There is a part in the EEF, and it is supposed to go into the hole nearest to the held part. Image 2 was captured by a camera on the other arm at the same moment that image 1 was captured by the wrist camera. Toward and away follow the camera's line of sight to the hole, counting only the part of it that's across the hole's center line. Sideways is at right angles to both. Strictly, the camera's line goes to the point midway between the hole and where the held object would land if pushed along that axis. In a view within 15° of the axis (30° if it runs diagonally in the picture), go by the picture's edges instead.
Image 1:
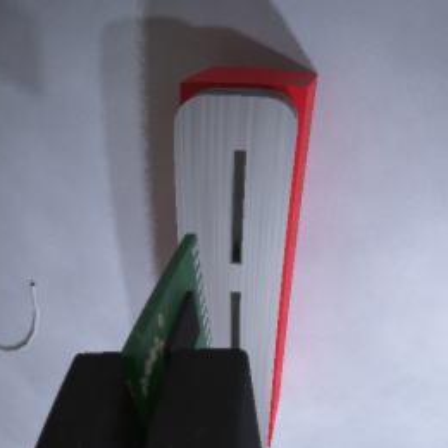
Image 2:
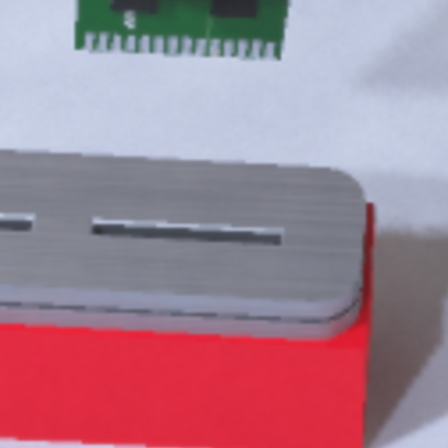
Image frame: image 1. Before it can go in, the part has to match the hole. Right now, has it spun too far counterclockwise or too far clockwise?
counterclockwise
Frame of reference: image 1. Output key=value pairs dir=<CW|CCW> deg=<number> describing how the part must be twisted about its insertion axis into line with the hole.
dir=CW deg=7
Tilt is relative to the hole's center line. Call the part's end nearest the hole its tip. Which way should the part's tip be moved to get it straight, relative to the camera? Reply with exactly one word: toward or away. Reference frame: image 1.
toward
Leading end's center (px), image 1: (203, 317)
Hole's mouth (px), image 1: (237, 210)
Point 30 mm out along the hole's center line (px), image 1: (216, 276)
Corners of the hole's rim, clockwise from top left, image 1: (234, 151), (244, 151), (239, 262), (231, 262)
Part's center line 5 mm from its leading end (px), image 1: (198, 334)
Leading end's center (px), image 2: (178, 51)
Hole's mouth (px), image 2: (186, 232)
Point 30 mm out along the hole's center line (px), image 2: (176, 112)
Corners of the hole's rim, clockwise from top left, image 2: (93, 221), (281, 231), (280, 243), (91, 232)
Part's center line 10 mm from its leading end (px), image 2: (182, 5)
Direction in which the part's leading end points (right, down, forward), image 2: [-0.16, 0.60, 0.78]
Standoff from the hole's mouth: 43.7 mm
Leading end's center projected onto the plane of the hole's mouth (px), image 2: (193, 232)
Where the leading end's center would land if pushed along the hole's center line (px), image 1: (237, 206)
